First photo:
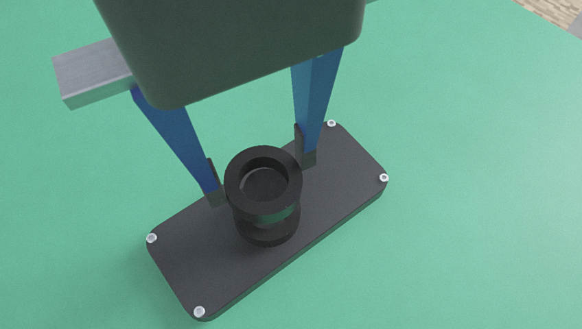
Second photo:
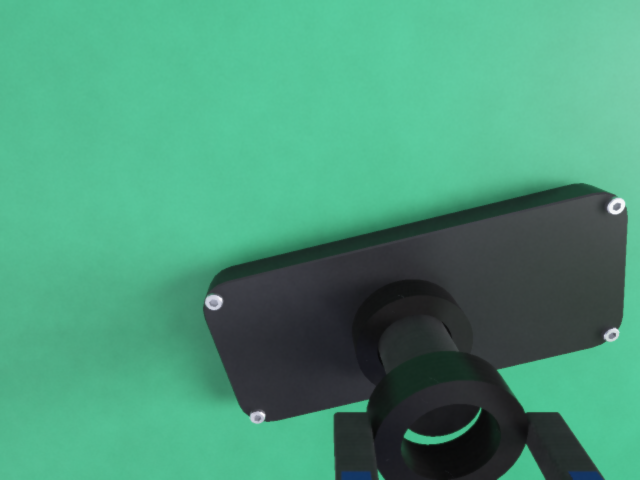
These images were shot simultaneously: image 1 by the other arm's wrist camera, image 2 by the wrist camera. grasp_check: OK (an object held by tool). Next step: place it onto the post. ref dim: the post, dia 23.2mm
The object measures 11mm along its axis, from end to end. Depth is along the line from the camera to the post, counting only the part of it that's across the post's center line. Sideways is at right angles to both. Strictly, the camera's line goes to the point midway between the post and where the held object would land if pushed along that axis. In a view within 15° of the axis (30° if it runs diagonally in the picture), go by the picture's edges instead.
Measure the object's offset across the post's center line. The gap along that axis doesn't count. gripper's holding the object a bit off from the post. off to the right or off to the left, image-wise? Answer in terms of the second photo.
to the left
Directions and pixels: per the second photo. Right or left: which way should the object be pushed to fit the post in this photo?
It should be pushed to the right.
